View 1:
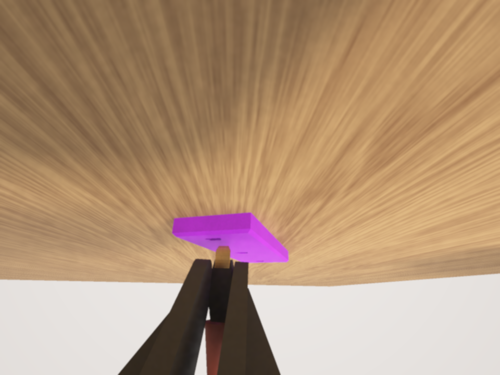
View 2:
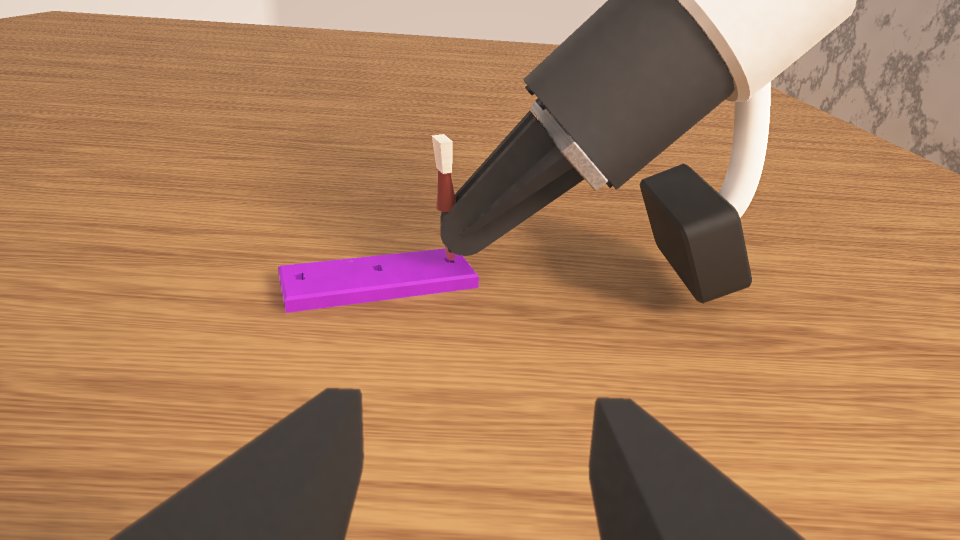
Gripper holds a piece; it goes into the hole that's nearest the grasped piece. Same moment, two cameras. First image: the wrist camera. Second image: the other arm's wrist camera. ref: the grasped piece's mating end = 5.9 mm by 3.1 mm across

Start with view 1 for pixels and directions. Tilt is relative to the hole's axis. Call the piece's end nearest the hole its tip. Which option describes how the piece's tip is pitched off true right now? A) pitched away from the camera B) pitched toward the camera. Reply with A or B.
B

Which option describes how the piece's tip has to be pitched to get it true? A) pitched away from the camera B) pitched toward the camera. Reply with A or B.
A

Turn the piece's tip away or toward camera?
away

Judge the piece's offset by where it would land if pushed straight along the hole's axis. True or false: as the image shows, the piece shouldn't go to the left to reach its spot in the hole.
False

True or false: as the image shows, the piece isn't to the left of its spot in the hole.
True

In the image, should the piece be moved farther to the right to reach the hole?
No

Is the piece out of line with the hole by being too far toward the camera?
Yes
